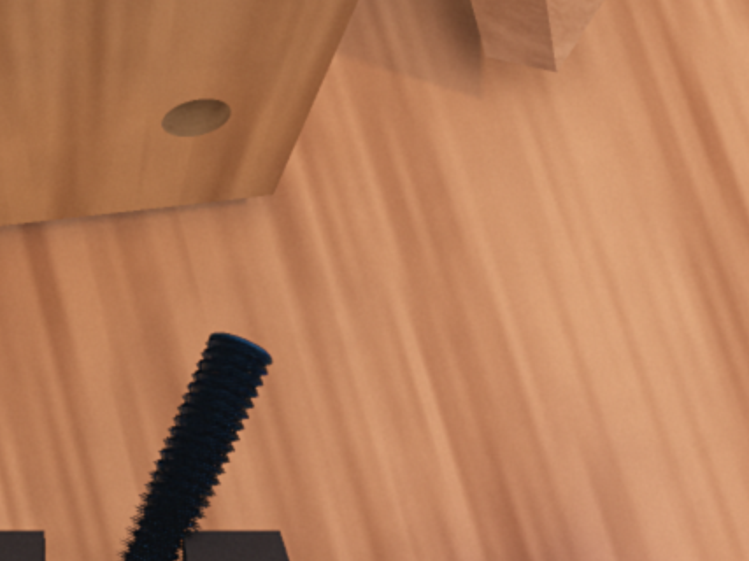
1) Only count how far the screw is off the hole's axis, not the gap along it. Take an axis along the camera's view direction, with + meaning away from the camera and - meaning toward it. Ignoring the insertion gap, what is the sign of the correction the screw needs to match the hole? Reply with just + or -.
+
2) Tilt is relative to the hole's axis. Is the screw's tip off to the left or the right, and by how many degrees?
The right, 31°
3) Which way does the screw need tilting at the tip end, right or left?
Left
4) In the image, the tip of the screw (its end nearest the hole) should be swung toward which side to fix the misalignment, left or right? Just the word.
left
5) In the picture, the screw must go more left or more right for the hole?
More left
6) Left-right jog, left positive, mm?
1 mm
